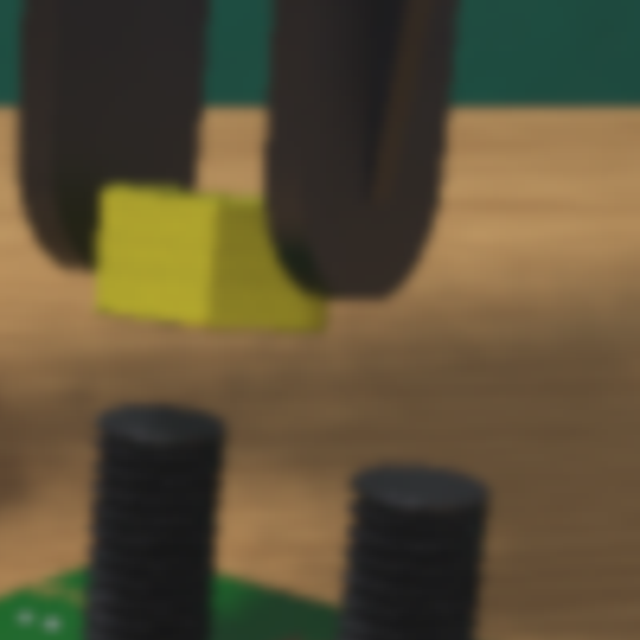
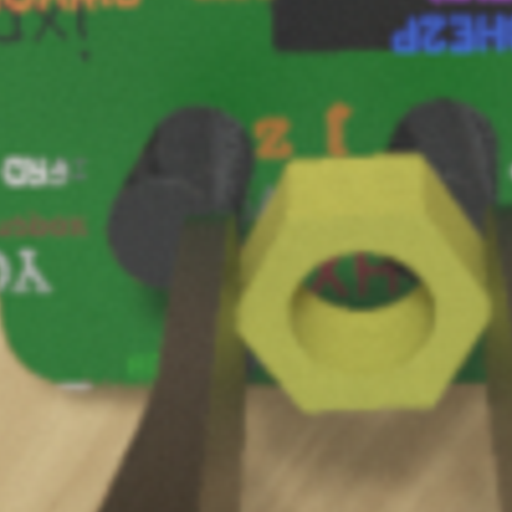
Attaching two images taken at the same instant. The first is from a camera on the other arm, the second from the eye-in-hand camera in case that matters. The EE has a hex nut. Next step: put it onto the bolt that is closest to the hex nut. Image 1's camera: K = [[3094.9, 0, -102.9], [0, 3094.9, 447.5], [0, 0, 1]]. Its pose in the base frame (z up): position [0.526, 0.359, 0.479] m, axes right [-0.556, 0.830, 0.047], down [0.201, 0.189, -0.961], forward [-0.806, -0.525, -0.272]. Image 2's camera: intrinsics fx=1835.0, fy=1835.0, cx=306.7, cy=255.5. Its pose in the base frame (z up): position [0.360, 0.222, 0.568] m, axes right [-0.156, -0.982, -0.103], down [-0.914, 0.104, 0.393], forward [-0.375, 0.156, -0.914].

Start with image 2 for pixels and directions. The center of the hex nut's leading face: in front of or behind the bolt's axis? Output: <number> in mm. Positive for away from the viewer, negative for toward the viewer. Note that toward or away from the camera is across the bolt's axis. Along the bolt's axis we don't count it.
-1
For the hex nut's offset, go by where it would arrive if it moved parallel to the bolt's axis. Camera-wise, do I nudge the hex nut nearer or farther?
farther
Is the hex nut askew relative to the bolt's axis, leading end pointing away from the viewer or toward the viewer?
toward
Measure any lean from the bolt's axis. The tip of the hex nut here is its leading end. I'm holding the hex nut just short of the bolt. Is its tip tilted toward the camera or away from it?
Toward the camera.
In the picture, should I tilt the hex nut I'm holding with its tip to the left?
No
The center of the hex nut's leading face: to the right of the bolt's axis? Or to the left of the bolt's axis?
left
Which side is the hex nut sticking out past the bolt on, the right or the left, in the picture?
left
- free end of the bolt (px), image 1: (161, 419)
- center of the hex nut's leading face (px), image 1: (212, 318)
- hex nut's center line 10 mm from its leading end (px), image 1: (223, 200)
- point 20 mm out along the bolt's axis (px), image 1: (178, 193)
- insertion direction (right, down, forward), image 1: [-0.05, 0.96, 0.27]
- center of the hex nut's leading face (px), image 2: (361, 252)
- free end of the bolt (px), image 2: (434, 231)
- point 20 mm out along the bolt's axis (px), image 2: (425, 321)
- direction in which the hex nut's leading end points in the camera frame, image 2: [0.02, -0.51, 0.86]
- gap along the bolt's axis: 10 mm
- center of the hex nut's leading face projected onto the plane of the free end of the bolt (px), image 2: (370, 209)
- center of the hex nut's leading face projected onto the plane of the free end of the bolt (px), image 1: (203, 438)
